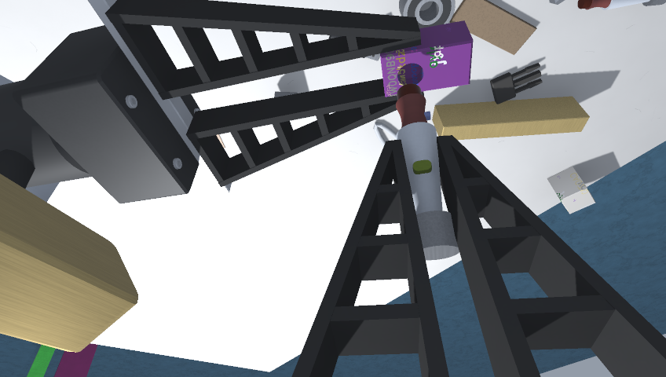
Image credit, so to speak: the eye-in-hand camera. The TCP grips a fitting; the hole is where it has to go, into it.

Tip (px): (408,91)
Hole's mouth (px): (410,75)
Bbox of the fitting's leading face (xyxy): [397, 83, 420, 99]
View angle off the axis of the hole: 33.0 deg
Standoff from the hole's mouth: 1.07 cm
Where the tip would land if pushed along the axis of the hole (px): (405,75)
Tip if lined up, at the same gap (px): (413,91)

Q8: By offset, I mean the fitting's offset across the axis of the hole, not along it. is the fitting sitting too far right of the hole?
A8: no

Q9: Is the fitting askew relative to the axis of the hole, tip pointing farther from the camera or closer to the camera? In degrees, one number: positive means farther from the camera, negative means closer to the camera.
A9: -14.2
